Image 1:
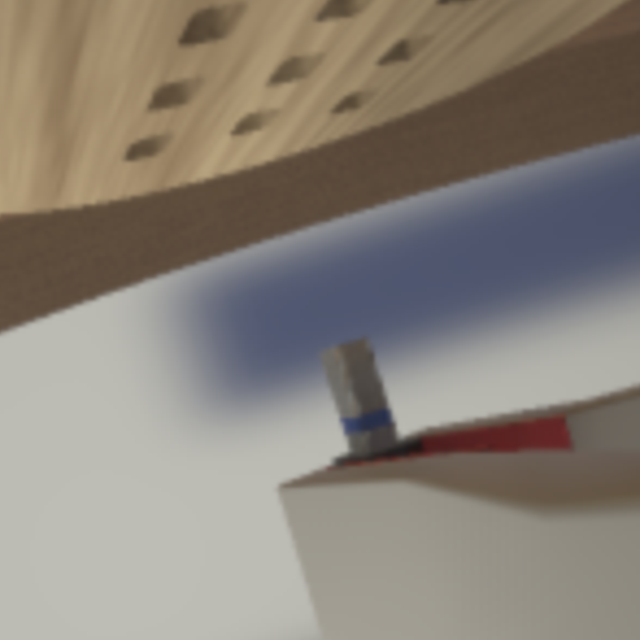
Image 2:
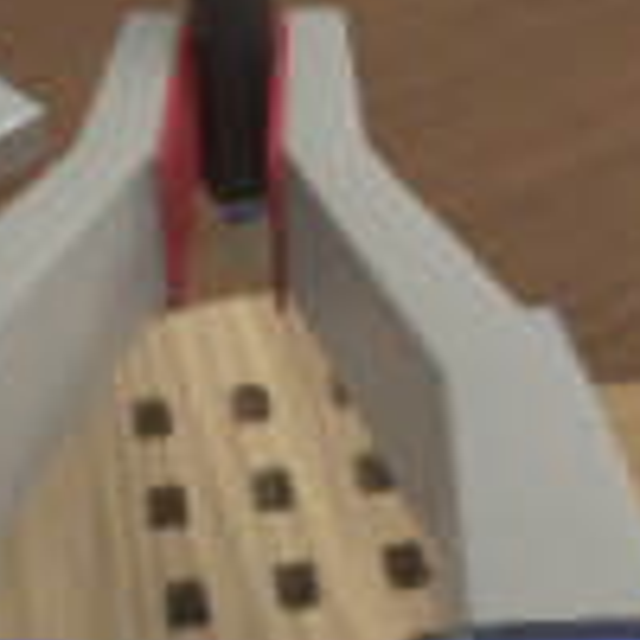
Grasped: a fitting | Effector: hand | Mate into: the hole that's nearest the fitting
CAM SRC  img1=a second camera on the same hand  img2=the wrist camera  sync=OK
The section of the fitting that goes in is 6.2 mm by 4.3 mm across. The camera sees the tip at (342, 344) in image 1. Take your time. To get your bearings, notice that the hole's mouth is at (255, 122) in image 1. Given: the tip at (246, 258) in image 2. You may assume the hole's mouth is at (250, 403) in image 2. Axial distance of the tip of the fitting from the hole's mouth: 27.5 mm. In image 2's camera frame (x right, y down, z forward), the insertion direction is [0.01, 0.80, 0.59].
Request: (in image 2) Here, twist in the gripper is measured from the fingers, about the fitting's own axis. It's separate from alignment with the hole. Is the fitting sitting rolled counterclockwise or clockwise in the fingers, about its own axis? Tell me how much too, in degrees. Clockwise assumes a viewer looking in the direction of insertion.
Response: Unclear from this view: probably between 0° and 34° counterclockwise. A closer look or another angle would help.
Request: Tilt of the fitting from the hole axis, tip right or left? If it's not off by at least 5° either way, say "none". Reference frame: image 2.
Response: none
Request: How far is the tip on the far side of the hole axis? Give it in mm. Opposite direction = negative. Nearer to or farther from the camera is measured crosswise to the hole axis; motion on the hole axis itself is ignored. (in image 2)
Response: -2.4
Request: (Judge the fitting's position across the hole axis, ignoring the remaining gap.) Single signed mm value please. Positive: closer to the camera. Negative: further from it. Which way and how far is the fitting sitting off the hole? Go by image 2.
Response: 2.4
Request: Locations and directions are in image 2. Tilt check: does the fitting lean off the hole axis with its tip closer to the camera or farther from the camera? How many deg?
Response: Closer, 2°
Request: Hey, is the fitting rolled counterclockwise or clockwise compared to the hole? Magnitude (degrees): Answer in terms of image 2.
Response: Can't tell exactly from this view: somewhere between 26° clockwise and 8° counterclockwise. I'd look again from closer, or from another side.
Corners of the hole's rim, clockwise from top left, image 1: (242, 115), (284, 106), (266, 128), (226, 137)
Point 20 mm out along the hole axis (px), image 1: (314, 284)
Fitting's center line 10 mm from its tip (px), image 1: (370, 431)
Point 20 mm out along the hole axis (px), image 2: (243, 291)
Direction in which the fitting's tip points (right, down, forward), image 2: [0.02, 0.82, 0.57]
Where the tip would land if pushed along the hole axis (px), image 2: (255, 416)
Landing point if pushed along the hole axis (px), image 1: (259, 114)
